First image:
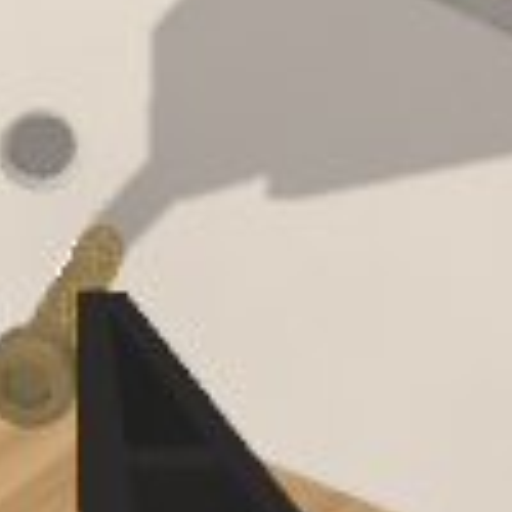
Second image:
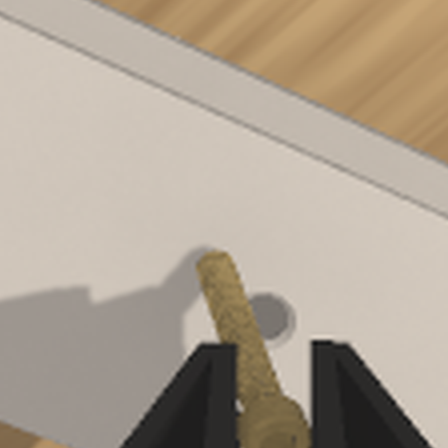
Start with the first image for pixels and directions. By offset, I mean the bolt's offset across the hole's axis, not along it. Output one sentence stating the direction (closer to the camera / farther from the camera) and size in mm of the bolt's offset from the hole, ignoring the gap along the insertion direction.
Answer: The bolt is 7.7 mm farther from the camera.
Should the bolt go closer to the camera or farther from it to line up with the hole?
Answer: Closer
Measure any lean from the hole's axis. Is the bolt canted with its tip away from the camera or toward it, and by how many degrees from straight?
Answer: Tip away from the camera, 9°
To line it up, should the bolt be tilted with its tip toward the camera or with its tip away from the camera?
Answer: Tilt it 9° with its tip toward the camera.
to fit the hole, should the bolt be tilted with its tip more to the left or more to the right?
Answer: left
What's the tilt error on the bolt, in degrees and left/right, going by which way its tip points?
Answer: 11° right
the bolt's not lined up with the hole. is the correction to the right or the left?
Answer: to the left
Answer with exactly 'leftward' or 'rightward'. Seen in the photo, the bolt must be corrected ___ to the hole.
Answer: leftward
